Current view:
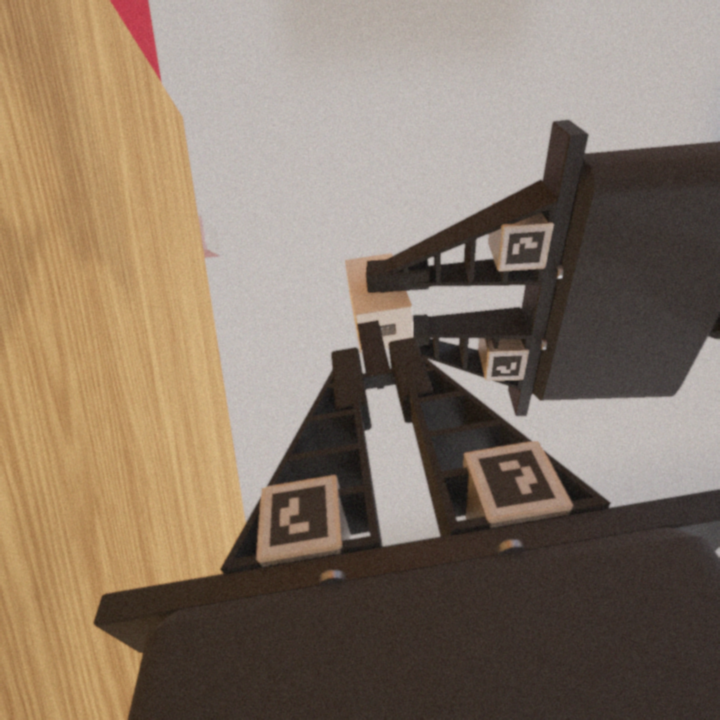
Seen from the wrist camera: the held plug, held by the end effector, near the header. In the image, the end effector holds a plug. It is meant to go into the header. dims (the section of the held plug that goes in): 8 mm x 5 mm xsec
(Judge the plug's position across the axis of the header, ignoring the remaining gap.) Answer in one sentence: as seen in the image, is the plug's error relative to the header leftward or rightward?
Its error is leftward.
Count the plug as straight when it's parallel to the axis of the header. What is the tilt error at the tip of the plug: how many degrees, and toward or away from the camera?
2° toward the camera
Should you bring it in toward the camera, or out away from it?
Out away from it
